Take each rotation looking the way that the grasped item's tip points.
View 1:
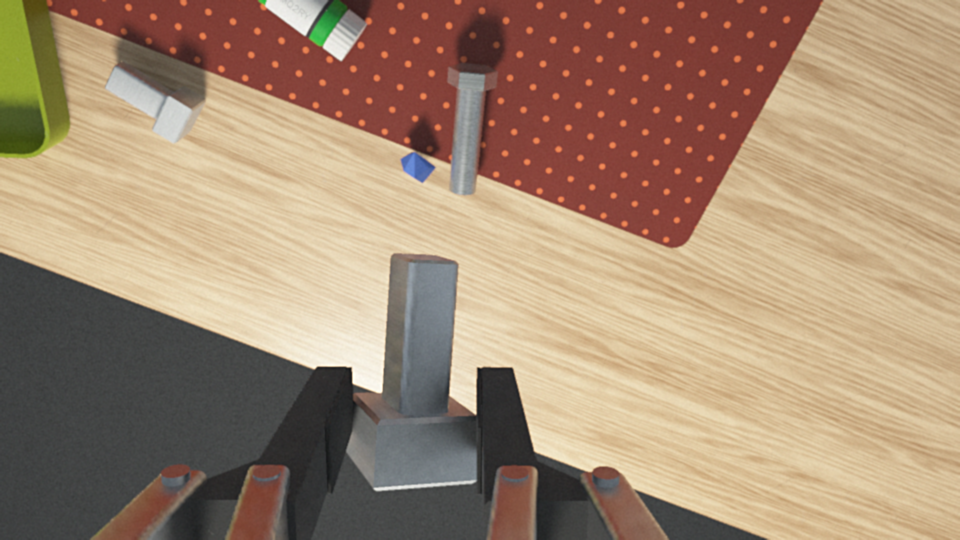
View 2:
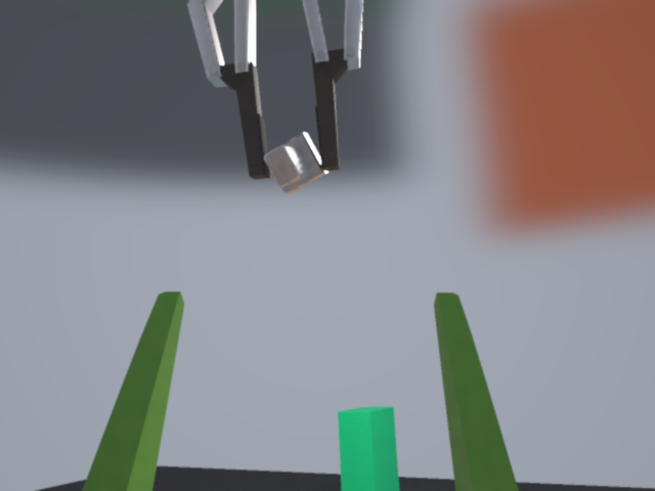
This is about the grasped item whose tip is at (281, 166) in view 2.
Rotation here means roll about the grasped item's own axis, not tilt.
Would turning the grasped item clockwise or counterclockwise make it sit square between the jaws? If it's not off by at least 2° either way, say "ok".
Counterclockwise
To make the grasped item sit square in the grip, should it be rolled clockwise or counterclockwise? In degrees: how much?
22.3° counterclockwise
